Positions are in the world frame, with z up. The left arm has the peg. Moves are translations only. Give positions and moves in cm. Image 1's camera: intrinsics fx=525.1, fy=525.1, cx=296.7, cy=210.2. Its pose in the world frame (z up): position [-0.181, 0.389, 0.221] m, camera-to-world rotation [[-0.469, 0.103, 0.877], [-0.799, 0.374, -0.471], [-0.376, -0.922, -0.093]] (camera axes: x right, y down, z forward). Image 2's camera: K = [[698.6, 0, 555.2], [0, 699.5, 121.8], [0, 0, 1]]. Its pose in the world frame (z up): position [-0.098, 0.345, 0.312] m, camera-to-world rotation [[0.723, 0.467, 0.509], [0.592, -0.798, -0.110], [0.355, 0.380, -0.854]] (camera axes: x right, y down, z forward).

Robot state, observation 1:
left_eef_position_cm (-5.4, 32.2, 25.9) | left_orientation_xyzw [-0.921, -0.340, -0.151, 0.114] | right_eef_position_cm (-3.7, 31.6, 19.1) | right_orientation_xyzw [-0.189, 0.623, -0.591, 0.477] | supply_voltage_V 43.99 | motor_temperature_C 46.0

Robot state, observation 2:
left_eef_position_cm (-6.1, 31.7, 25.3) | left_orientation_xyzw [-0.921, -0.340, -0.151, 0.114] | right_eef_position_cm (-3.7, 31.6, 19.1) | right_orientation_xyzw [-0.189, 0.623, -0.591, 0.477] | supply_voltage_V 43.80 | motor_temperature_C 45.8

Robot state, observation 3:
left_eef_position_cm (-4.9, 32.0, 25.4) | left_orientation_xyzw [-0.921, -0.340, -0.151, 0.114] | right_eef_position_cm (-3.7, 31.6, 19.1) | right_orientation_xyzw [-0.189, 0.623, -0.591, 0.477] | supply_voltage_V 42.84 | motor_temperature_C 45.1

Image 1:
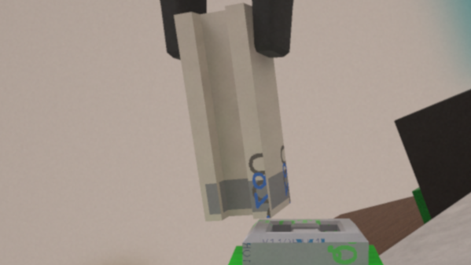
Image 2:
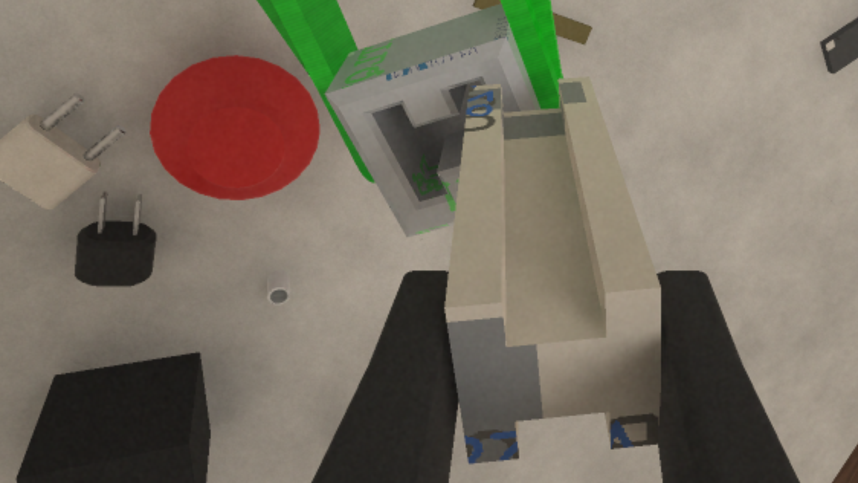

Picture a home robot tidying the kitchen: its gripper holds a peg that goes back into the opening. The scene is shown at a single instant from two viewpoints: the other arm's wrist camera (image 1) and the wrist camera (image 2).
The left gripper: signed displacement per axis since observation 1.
(0.5, -0.2, -0.5)

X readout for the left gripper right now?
-4.9

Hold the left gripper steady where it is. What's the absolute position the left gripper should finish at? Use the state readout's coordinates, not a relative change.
(-4.9, 32.0, 25.4)
